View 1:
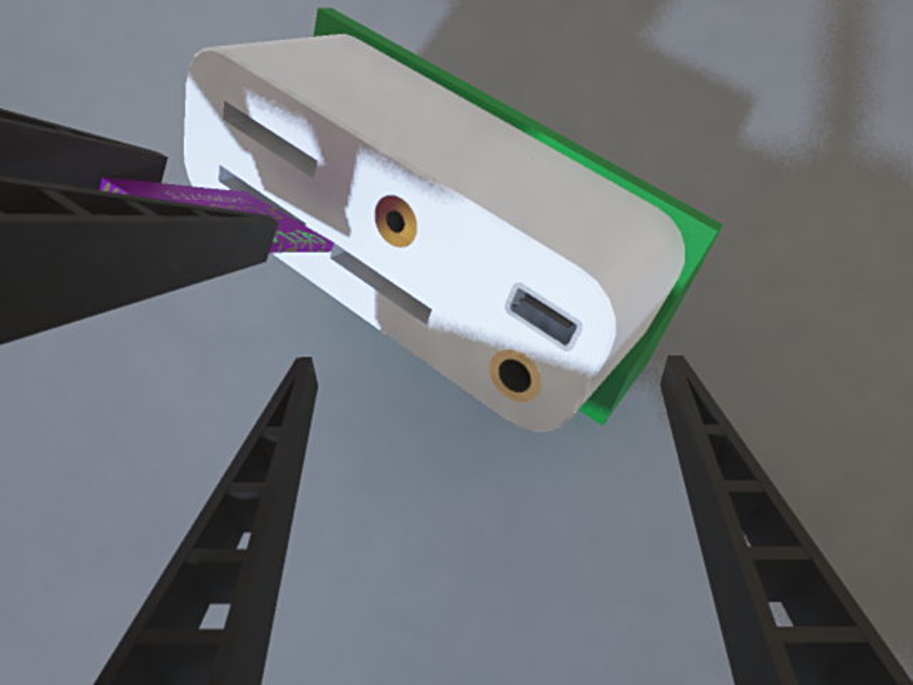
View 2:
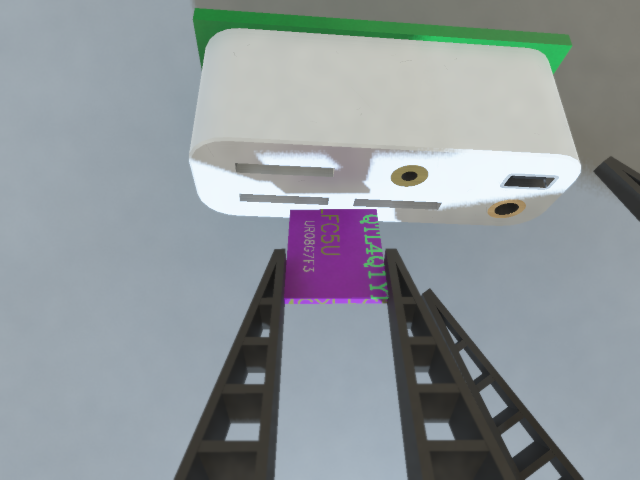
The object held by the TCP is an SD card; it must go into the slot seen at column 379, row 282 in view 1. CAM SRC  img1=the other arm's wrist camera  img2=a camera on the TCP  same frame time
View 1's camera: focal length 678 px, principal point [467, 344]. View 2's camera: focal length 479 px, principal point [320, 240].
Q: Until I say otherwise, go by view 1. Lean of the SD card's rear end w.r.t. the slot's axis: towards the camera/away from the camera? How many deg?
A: Towards, 13 deg
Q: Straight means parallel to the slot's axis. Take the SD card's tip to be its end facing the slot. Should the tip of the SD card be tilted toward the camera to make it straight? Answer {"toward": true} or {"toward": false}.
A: {"toward": true}
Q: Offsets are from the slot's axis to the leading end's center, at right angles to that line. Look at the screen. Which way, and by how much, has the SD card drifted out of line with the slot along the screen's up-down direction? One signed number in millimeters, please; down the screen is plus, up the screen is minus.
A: -18.3 mm
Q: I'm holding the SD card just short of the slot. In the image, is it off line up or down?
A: up
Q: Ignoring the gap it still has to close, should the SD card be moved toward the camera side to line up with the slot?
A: Yes
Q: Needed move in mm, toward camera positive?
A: 9.2 mm
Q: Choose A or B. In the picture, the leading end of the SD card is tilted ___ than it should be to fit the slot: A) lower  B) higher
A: A
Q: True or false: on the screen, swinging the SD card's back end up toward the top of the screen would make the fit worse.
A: True
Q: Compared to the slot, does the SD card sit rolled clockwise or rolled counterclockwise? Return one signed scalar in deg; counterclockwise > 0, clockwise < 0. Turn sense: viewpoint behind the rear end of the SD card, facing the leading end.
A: 5
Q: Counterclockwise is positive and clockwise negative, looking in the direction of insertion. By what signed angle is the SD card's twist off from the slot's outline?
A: +5°
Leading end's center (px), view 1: [287, 220]
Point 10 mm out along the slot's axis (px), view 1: [345, 300]
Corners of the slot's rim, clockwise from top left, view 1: [333, 241], [432, 309], [426, 325], [329, 258]
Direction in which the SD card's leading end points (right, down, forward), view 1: [0.43, -0.13, 0.89]
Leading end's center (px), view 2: [333, 211]
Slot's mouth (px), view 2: [397, 204]
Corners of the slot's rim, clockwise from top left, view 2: [354, 198], [442, 202], [438, 209], [352, 206]
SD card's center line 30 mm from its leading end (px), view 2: [336, 294]
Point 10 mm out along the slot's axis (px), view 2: [399, 233]
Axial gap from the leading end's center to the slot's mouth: 6.6 mm
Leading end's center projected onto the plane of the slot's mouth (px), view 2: [332, 191]
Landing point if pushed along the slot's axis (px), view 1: [311, 212]
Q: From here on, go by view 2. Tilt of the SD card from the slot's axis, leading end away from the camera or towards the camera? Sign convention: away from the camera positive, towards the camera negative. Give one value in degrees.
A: 19
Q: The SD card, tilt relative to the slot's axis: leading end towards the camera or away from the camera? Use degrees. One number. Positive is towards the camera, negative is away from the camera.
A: -19
